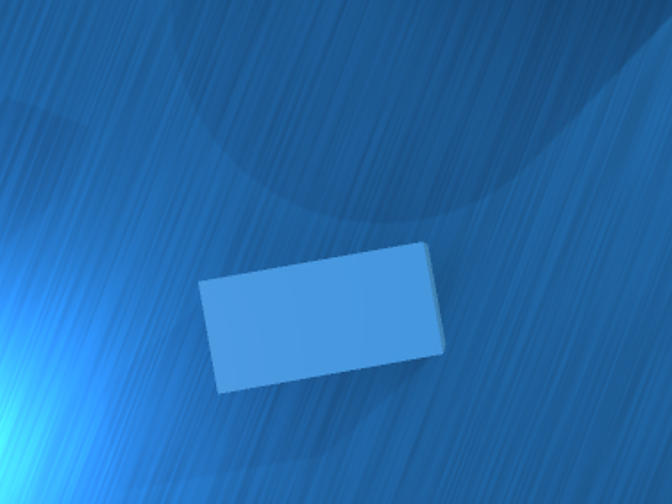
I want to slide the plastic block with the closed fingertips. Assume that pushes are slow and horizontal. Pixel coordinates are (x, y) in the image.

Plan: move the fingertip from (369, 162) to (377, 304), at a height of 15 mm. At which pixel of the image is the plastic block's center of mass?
(329, 314)

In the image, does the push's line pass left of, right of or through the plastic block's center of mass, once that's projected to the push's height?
Right of it

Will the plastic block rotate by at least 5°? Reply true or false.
true
